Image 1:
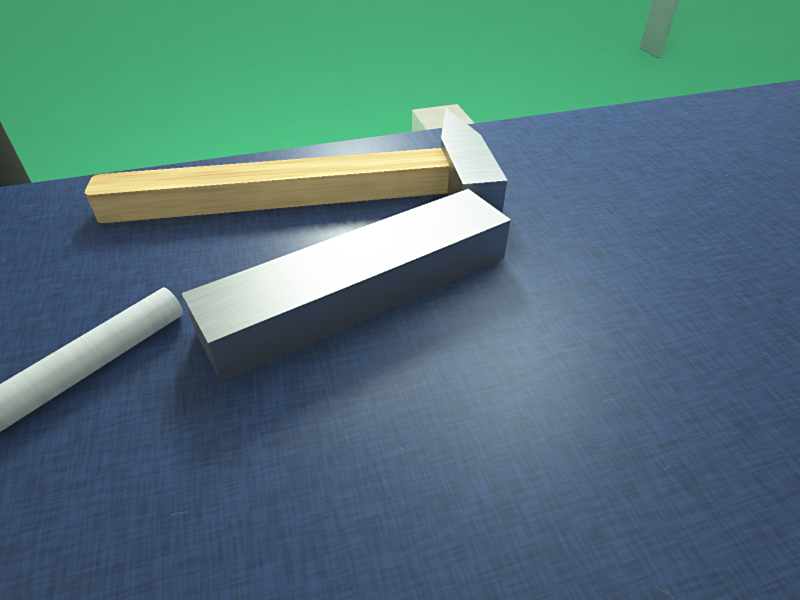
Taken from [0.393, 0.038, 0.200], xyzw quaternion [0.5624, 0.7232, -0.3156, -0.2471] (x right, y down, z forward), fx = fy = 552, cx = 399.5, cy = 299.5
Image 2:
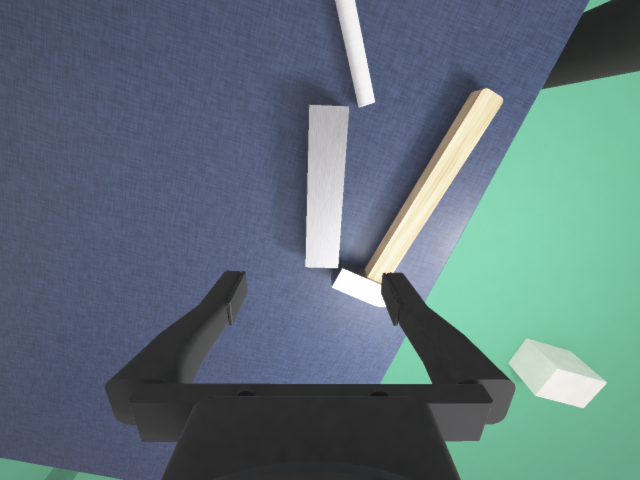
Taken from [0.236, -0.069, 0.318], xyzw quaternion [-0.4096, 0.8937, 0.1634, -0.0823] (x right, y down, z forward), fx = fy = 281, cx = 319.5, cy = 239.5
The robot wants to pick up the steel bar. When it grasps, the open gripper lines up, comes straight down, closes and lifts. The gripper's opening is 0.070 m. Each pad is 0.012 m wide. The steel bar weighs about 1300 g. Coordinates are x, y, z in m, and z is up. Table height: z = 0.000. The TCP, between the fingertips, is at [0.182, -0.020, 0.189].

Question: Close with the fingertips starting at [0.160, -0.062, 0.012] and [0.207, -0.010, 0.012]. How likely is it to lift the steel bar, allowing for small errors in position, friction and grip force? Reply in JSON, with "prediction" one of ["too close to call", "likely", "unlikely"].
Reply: {"prediction": "likely"}
